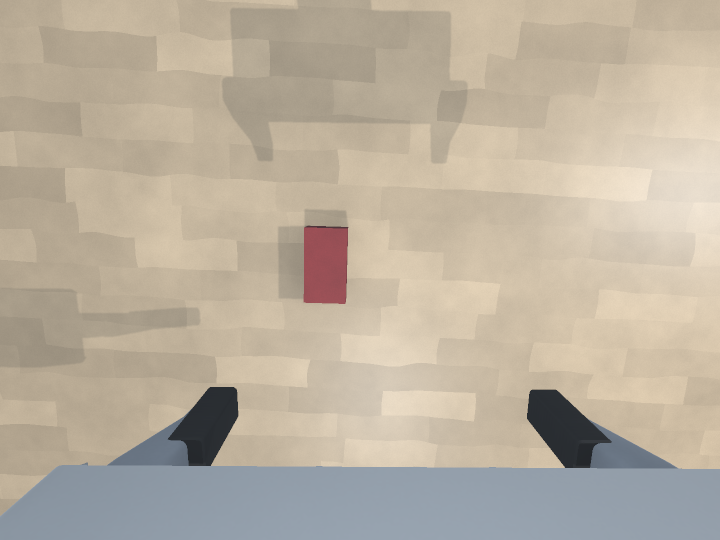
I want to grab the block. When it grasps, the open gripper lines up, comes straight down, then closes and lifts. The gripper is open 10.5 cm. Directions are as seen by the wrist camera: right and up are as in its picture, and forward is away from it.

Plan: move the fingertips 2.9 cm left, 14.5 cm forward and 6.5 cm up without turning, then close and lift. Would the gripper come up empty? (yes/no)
no
